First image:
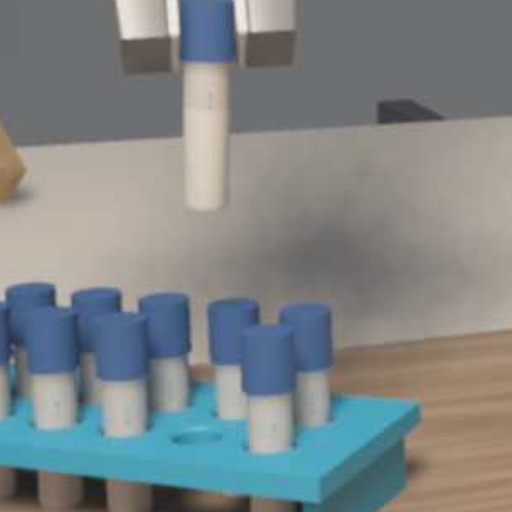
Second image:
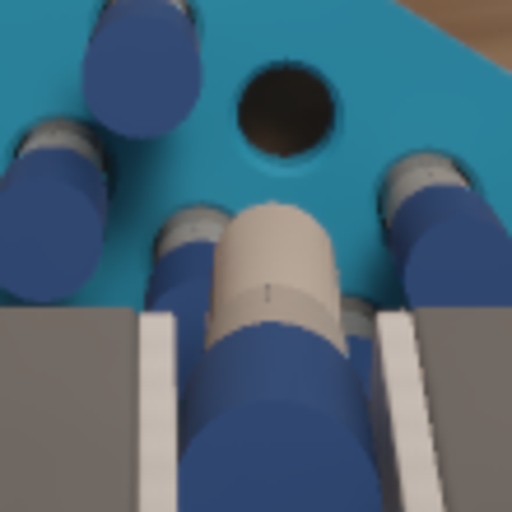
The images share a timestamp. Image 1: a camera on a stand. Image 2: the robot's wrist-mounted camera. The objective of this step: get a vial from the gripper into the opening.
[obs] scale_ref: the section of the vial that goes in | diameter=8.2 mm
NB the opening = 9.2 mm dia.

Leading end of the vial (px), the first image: (206, 206)
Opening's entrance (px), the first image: (197, 435)
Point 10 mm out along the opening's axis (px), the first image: (194, 382)
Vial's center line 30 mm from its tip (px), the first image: (207, 40)
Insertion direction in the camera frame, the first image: [0.02, 0.99, 0.16]
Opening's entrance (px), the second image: (286, 118)
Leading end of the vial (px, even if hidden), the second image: (274, 260)
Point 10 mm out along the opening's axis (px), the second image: (293, 144)
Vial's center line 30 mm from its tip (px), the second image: (275, 443)
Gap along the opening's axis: 42.8 mm
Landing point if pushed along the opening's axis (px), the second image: (248, 117)
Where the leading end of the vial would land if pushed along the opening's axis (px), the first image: (216, 433)
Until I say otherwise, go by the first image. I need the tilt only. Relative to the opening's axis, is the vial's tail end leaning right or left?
Right
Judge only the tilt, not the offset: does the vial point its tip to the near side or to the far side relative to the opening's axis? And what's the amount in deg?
0°
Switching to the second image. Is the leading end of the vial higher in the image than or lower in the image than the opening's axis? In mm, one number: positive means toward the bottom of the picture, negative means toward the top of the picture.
-0.1
